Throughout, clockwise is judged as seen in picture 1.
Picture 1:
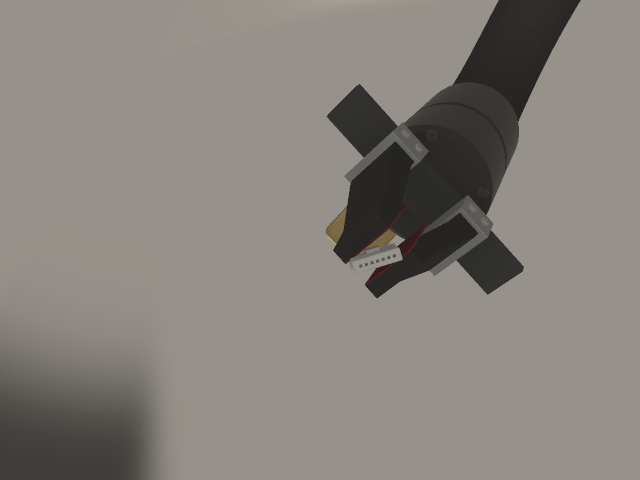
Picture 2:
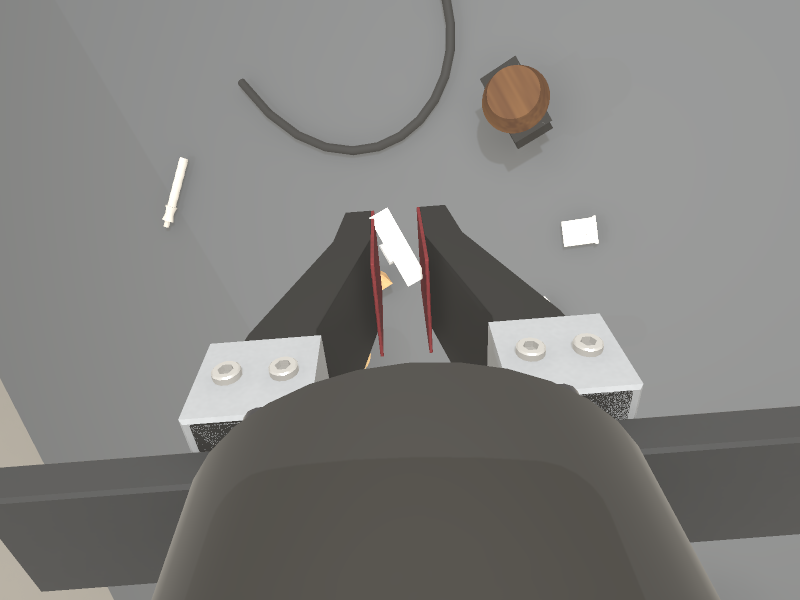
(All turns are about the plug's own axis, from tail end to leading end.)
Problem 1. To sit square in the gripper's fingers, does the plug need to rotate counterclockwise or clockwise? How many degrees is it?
counterclockwise, 25°

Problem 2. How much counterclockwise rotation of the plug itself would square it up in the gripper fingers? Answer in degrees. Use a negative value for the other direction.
25

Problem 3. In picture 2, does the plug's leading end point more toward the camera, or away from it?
away
